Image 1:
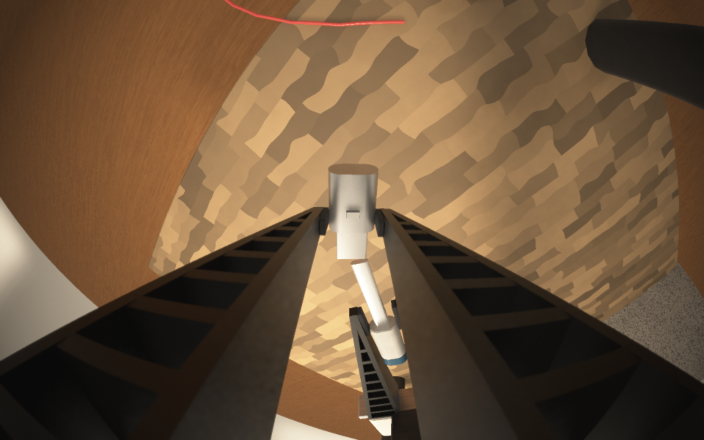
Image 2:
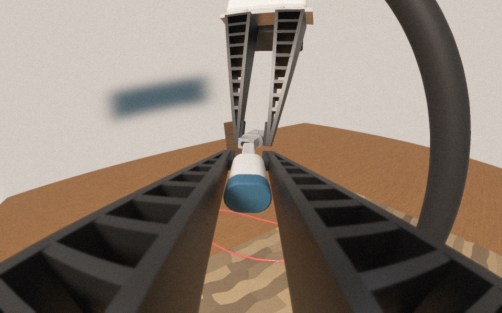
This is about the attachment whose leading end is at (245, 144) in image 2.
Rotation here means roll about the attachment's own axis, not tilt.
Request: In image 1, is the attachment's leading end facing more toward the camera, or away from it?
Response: Away
